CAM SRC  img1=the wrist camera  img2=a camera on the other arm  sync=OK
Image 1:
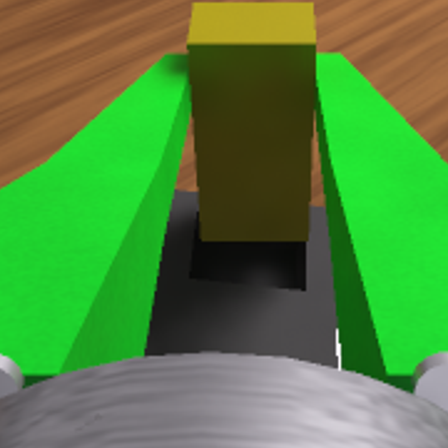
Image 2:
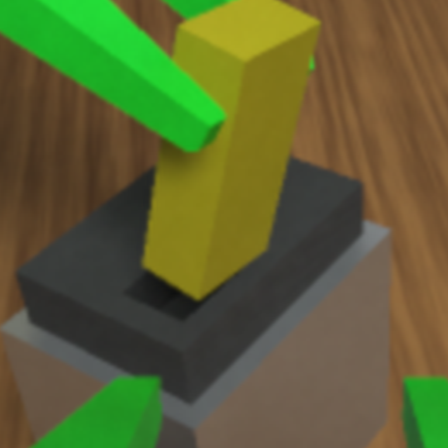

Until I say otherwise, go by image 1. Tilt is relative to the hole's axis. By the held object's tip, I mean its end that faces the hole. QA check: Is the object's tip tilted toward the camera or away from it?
The tip is tilted 9° toward the camera.

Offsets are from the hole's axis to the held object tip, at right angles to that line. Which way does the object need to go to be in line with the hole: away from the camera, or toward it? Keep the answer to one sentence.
It needs to go toward the camera.

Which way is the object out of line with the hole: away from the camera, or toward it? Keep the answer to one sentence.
It is out of line away from the camera.

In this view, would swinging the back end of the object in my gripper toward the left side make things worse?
Yes
